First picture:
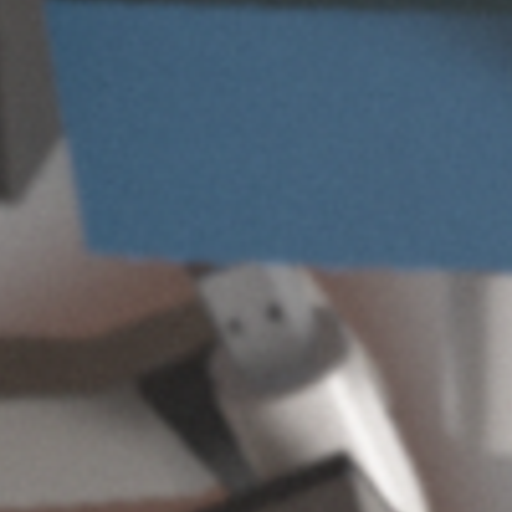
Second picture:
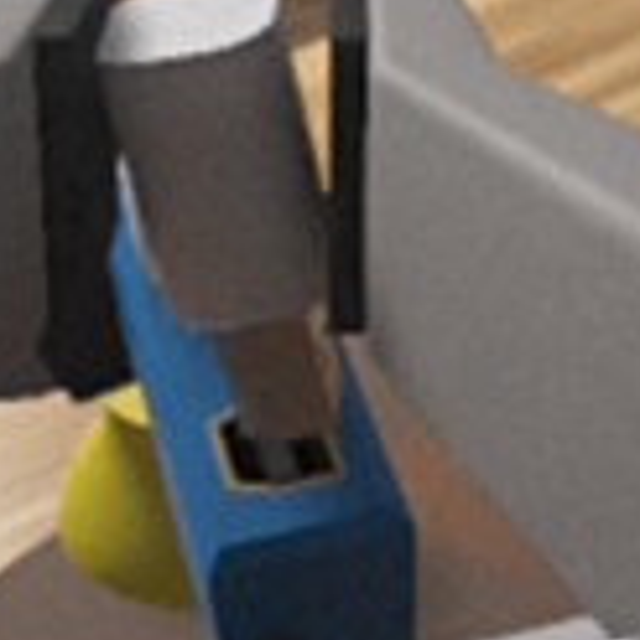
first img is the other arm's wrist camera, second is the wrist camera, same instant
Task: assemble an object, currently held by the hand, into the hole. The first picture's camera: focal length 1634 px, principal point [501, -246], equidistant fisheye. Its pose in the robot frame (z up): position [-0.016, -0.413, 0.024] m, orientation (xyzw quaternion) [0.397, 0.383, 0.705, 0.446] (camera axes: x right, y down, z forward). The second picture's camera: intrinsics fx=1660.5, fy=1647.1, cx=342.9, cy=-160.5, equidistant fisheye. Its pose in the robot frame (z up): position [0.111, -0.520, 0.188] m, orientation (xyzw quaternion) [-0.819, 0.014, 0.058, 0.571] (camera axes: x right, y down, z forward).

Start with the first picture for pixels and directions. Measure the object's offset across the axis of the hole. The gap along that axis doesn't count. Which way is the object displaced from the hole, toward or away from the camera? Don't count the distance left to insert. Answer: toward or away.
away
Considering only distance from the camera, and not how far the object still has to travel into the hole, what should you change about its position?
Move it closer to the camera
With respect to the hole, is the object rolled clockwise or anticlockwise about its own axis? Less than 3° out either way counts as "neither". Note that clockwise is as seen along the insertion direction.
Clockwise
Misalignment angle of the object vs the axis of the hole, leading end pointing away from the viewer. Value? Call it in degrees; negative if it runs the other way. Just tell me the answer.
9.2
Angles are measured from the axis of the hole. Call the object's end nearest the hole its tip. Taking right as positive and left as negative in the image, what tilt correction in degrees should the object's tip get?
15.7°
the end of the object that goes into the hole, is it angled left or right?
left
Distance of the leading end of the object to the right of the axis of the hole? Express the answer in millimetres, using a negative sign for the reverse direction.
-0.8
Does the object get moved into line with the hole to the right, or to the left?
right
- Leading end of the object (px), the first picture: [225, 244]
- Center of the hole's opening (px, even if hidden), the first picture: [231, 209]
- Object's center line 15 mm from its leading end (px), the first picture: [288, 376]
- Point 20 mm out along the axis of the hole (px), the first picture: [251, 379]
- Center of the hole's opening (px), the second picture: [273, 442]
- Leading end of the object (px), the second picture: [293, 409]
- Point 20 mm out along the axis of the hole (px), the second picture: [255, 276]
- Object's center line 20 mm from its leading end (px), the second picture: [231, 189]
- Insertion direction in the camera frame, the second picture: [0.03, 0.84, 0.54]
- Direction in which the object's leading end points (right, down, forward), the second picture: [0.20, 0.93, 0.29]
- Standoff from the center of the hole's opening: 5.2 mm
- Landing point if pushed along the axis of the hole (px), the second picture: [296, 449]
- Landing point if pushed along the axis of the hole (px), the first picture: [220, 196]
